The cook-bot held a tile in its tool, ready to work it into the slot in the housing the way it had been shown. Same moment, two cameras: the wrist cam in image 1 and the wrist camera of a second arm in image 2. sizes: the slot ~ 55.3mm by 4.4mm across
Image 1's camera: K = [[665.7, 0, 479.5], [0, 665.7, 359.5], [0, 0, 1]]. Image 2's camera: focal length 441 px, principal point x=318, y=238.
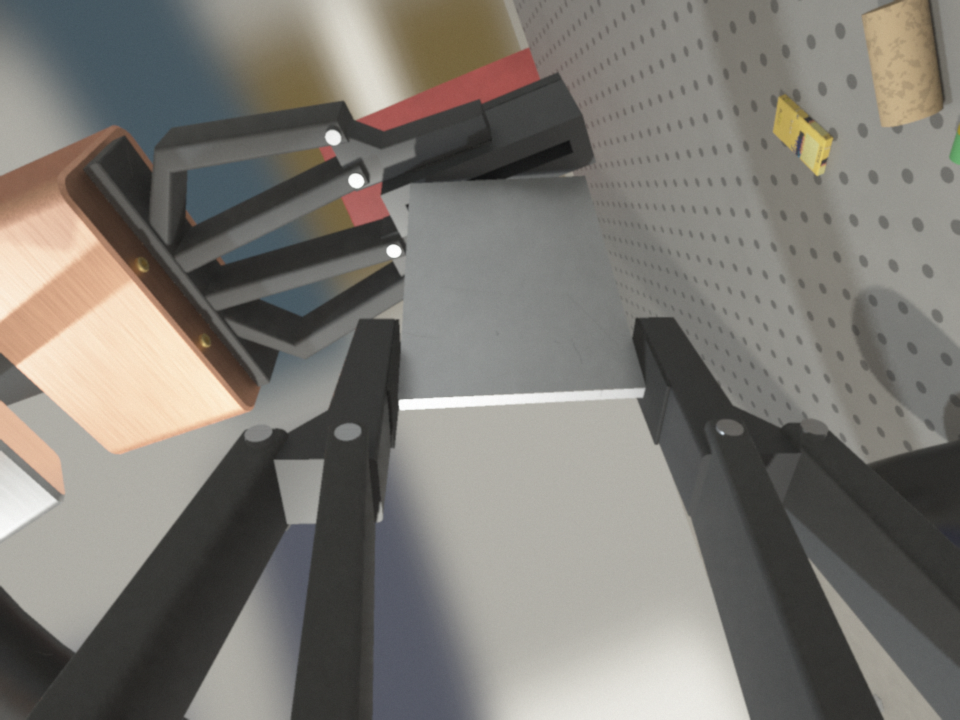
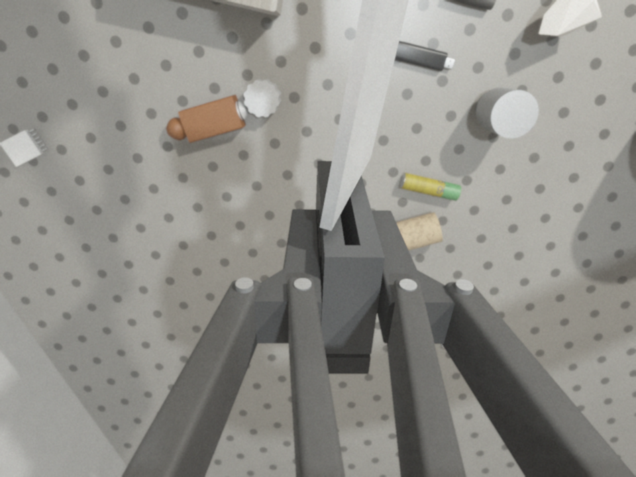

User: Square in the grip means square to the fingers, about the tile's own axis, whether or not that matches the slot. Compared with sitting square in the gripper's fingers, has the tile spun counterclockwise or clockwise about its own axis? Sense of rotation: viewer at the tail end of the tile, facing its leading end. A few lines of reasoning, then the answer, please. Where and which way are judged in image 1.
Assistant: Across its leading end, its midline runs from x=410, y=188 to x=584, y=180
Square in the fingers, that would run from x=410, y=184 to x=584, y=184
So it's rolled about 3° counterclockwise
Final answer: Counterclockwise

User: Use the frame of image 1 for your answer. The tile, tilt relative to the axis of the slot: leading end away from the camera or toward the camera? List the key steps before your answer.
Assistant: Leading end at x=497, y=184
50 mm back along its center line: x=509, y=287
If it were straight, that would be at x=515, y=266
The difference has a component of 20.5 px away from the camera
At about 3.32 px/mm, that's 20.5 / 3.32 = 6.2 mm
Its tail end leans asin(6.2 / 50) = 7° that way, so its leading end points toward the camera
Final answer: Toward

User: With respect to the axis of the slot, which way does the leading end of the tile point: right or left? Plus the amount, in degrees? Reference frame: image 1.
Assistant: Right, 3°

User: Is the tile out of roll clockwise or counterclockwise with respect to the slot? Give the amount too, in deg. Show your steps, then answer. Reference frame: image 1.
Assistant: Across its leading end, its midline runs from x=410, y=188 to x=584, y=180
Matched to the slot, that would run from x=418, y=212 to x=582, y=154
So it's rolled about 19° clockwise
Final answer: Clockwise, 19°

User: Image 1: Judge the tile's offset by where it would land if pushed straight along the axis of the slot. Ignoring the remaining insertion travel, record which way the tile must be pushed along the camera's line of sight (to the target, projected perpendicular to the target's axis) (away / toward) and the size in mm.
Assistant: Toward, 1.0 mm

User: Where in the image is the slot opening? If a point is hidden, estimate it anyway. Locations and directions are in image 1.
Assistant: x=487, y=179

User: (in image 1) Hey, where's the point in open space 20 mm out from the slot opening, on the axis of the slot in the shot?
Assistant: x=493, y=207

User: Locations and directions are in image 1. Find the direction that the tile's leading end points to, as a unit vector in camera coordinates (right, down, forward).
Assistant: [-0.04, -0.72, 0.69]

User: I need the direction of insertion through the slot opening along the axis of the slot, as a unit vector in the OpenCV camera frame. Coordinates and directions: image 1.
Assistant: [-0.07, -0.62, 0.78]

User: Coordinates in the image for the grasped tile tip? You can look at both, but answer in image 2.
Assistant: x=348, y=187

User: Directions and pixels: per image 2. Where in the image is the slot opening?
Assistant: x=344, y=199

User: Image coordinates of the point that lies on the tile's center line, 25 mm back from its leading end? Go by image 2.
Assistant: x=364, y=115

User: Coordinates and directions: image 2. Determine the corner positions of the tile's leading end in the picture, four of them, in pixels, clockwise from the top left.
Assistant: x=361, y=155, x=370, y=158, x=331, y=231, x=319, y=227

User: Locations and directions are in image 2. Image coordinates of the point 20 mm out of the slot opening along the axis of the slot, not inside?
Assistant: x=348, y=141

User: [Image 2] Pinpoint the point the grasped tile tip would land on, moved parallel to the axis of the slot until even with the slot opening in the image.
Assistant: x=348, y=196

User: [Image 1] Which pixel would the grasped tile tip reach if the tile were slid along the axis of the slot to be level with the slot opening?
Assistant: x=496, y=180
